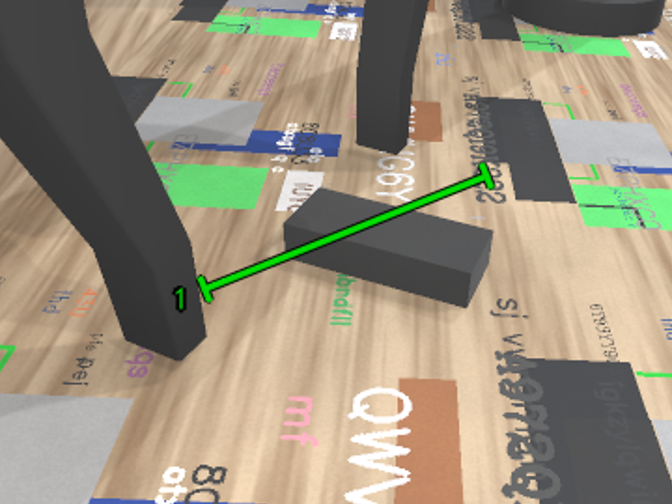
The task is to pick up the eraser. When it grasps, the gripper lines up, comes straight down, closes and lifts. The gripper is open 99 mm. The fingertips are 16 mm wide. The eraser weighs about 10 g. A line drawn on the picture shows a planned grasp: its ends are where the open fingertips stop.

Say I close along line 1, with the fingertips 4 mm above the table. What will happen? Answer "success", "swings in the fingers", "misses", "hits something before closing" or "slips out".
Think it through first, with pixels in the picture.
Open fingertips: (204, 289) and (486, 176)
Way in: clear.
The fingers overlap it by 7 mm from their tips.
Width at the pads: 27 mm
Once gripped, the pads press on it head-on.
Weight: about 10 g
Center of mass: (388, 244), 15 mm horizontally from the middle of where it's gripped
The pads can hold that.
Answer: success
